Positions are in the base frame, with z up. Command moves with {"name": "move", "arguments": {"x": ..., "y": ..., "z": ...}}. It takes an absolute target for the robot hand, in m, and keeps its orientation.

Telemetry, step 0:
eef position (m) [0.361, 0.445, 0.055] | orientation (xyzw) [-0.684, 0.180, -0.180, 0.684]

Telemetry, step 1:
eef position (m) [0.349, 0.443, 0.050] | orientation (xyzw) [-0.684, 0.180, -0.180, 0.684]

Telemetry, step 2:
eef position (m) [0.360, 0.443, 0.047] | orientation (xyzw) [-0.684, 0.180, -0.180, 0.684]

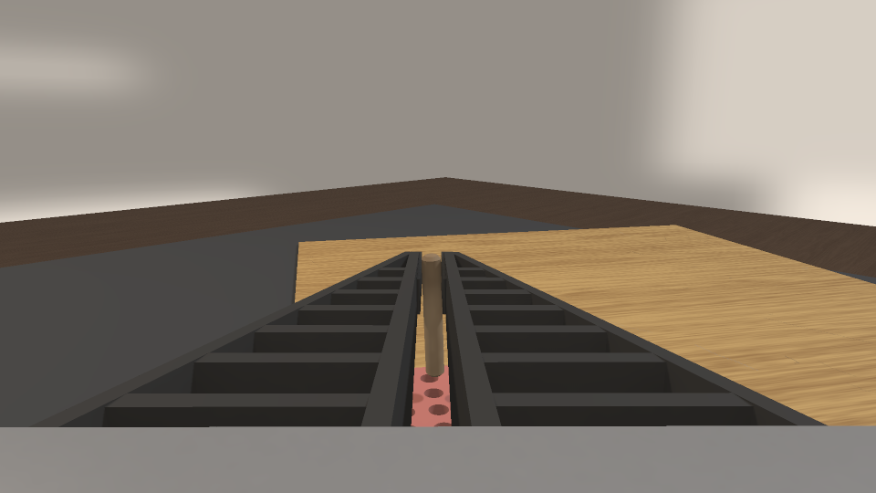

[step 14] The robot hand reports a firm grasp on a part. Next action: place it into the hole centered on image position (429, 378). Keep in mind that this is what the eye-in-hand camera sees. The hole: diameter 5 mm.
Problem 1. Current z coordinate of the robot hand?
0.047 m

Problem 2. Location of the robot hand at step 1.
[0.349, 0.443, 0.050]

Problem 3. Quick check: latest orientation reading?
[-0.684, 0.180, -0.180, 0.684]
